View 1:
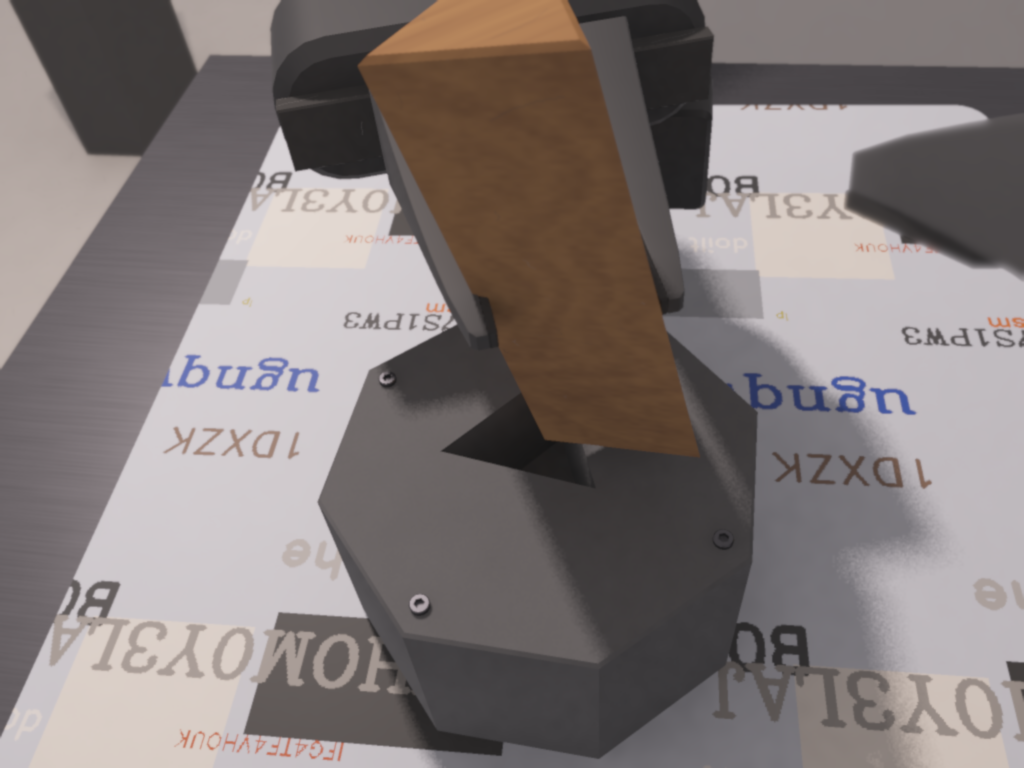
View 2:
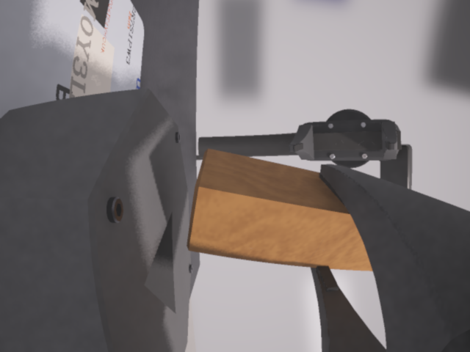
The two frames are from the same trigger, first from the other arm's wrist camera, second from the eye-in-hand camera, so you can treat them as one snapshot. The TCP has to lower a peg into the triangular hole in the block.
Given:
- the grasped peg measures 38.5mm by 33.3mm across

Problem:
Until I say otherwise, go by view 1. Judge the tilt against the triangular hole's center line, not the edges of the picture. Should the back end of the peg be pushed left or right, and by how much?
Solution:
Right, 13°

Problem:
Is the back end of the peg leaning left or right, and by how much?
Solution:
Left, 13°

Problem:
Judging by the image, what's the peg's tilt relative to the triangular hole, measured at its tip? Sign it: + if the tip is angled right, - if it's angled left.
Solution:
13°

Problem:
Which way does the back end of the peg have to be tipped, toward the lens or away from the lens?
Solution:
Away from the lens

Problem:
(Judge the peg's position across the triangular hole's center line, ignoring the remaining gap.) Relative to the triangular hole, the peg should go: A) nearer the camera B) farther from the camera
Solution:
B

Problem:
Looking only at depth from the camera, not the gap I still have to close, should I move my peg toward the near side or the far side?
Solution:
Toward the far side.

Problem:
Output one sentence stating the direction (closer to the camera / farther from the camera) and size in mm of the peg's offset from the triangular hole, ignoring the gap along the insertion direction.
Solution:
The peg is 2.7 mm closer to the camera.

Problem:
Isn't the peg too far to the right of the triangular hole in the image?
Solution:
Yes

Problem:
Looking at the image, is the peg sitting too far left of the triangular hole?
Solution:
No

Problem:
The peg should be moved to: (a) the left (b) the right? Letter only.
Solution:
a
